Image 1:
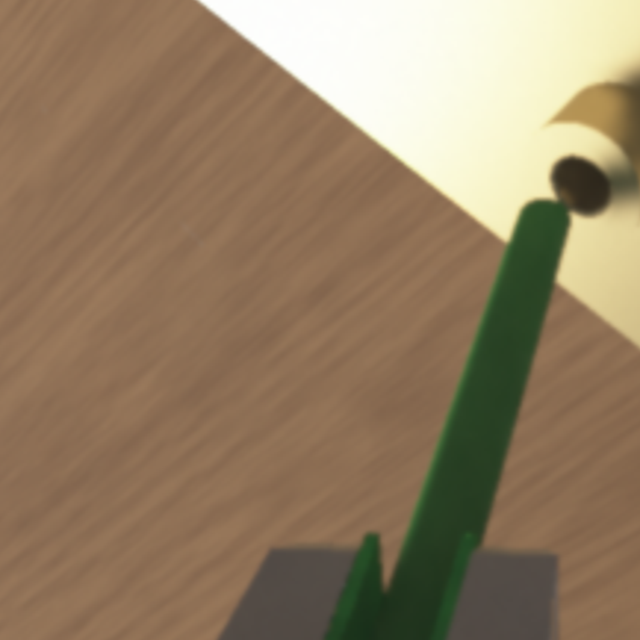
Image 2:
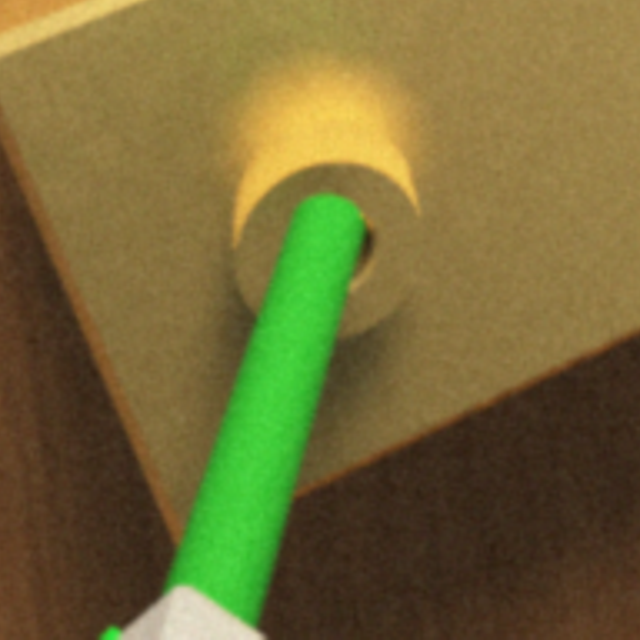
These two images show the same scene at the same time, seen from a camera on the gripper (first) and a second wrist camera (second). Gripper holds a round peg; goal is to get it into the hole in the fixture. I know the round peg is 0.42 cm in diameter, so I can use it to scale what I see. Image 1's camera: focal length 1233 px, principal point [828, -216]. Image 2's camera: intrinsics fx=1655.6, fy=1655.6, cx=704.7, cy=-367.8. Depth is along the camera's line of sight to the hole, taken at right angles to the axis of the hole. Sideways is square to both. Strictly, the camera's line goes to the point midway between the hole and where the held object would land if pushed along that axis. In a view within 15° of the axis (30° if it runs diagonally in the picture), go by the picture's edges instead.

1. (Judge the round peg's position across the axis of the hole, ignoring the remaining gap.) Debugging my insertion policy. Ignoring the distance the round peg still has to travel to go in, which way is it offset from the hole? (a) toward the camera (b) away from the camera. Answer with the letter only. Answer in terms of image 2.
a
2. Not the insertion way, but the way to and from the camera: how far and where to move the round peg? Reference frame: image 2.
2.6 mm farther from the camera
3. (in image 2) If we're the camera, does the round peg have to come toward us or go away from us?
away from us
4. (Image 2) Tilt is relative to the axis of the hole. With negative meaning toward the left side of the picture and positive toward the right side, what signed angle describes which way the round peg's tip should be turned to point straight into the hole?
-15°
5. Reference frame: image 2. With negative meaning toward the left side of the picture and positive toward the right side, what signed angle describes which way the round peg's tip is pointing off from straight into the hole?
+15°
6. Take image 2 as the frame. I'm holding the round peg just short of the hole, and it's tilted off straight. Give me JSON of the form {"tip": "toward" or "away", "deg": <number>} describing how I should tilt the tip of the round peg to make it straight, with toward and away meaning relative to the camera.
{"tip": "away", "deg": 13}
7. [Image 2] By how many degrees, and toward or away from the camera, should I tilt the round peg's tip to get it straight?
13 degrees, away from the camera.
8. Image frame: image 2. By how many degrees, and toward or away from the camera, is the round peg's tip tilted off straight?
13 degrees, toward the camera.
